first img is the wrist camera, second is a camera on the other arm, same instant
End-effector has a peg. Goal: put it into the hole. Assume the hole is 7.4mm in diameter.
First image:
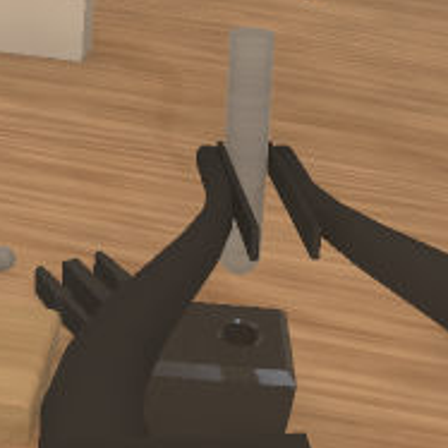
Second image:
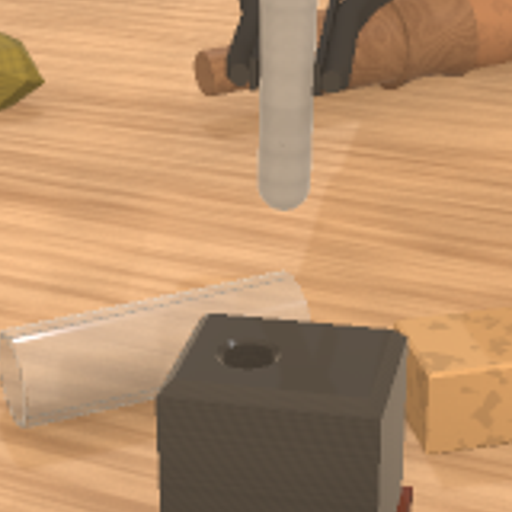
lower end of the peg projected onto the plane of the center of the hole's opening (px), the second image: (284, 328)
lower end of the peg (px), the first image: (238, 272)
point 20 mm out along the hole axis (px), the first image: (256, 239)

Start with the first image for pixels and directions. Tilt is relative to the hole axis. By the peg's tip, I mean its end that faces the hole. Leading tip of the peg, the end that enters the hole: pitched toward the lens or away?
Toward the lens
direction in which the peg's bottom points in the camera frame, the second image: [0.03, 0.86, 0.51]

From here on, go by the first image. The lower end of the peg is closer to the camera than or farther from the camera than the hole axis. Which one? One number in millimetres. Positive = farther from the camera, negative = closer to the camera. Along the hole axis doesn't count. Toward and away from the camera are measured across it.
-8

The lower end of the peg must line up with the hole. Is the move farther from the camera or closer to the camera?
farther
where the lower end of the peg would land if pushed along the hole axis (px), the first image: (224, 356)

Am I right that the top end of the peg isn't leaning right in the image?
Yes

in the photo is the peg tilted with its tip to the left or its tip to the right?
right
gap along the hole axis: 18 mm
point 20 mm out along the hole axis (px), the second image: (246, 213)
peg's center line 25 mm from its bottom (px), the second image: (288, 31)
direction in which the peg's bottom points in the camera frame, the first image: [0.00, 0.94, 0.34]
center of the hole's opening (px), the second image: (248, 353)
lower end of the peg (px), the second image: (283, 206)
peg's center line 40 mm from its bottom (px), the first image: (252, 33)
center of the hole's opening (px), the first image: (240, 332)

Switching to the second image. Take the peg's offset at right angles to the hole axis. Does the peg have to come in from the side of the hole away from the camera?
Yes

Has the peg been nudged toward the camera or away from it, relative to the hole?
Away from it

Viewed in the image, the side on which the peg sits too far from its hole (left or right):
Right
